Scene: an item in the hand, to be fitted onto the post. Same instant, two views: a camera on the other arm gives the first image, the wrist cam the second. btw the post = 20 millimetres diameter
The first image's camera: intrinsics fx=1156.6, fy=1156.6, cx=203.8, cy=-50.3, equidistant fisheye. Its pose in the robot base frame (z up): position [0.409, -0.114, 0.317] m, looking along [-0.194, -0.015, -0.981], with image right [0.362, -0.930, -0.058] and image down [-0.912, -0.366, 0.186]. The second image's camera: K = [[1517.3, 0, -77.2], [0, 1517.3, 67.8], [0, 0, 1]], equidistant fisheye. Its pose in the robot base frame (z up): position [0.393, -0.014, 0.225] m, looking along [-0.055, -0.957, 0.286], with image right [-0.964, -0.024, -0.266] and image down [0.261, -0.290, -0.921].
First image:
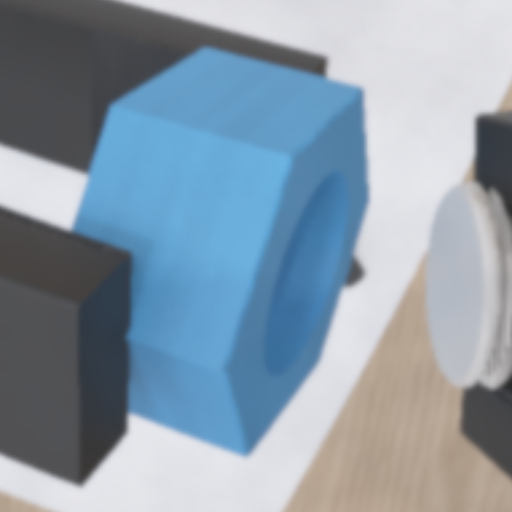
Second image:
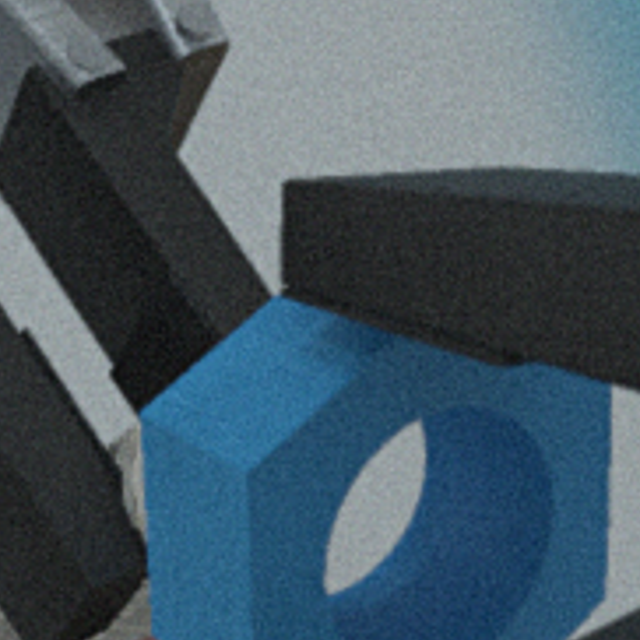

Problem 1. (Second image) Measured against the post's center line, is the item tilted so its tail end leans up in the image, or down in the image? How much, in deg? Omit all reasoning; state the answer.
Down, 28.8°

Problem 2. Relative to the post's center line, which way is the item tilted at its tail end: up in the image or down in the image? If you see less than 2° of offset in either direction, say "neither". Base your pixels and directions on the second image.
Down
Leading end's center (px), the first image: (308, 274)
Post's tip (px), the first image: (452, 285)
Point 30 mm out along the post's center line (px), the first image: (127, 287)
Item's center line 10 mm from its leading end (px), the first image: (212, 244)
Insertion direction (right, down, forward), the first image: [1.00, 0.04, 0.08]
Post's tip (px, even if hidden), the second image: (237, 483)
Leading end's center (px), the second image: (322, 482)
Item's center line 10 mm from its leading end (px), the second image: (391, 517)
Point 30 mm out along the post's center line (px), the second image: (412, 381)
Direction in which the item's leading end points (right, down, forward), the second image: [-0.29, -0.03, 0.96]
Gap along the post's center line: 13.1 mm
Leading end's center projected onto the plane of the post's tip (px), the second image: (253, 518)
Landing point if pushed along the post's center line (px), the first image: (442, 272)

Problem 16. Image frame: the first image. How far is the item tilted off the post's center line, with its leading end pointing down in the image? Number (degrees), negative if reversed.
17.1

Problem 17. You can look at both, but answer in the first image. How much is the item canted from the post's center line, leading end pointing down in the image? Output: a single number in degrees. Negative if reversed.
17.1
